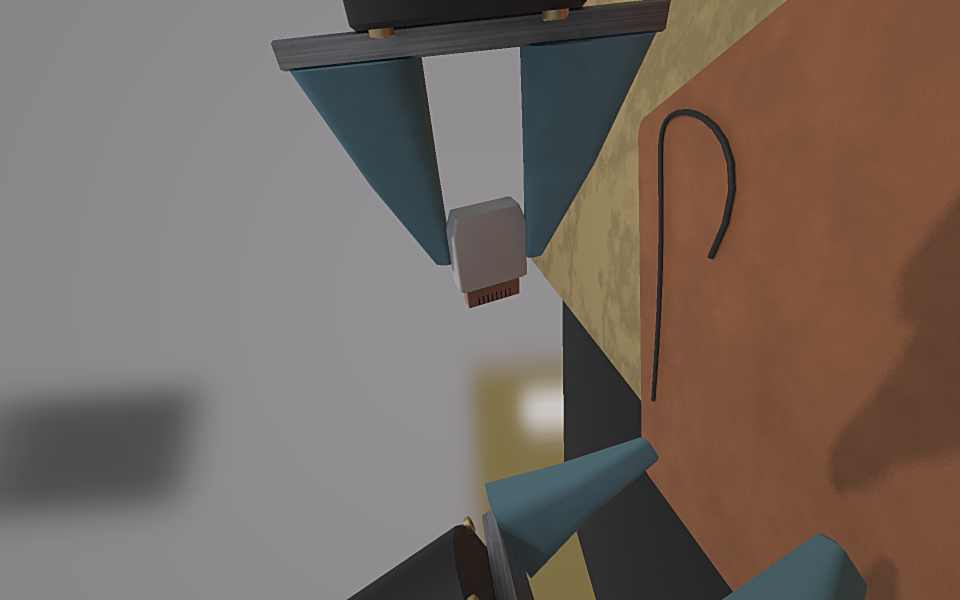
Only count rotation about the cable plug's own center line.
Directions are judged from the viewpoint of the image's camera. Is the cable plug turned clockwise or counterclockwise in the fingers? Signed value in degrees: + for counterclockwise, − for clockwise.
18.4

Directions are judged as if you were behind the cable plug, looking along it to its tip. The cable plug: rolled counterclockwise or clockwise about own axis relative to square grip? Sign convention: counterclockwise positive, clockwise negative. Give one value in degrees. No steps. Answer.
18.4

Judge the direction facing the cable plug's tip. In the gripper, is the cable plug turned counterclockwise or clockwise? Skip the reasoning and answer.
clockwise
